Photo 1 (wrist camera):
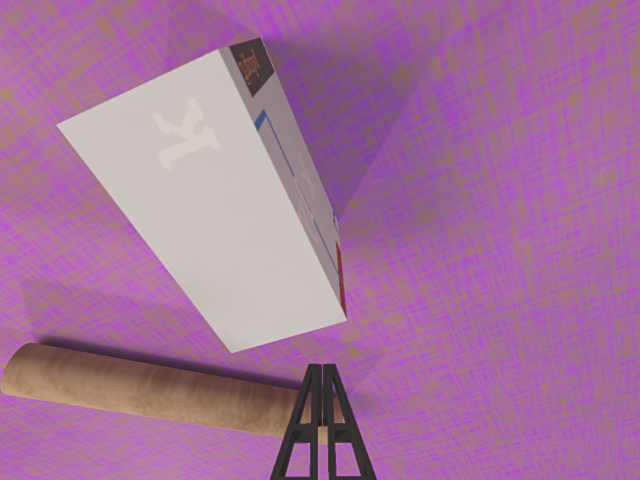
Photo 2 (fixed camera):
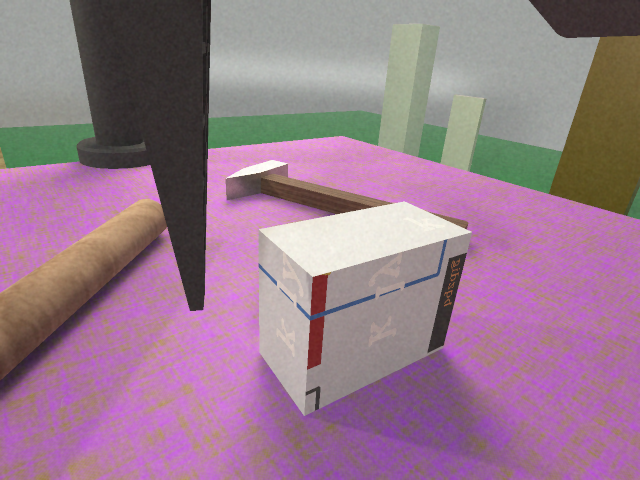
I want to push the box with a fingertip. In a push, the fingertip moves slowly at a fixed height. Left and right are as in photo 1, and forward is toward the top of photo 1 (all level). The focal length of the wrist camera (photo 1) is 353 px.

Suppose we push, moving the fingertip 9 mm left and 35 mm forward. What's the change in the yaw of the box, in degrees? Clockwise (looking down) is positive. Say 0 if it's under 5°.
0

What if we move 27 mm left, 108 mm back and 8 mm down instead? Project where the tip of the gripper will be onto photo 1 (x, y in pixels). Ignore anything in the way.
(274, 479)

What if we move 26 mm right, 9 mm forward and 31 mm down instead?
(378, 296)

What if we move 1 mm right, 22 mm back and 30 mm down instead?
(324, 345)

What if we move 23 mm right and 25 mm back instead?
(375, 404)

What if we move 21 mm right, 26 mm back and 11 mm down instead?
(368, 383)

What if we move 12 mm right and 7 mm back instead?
(351, 378)
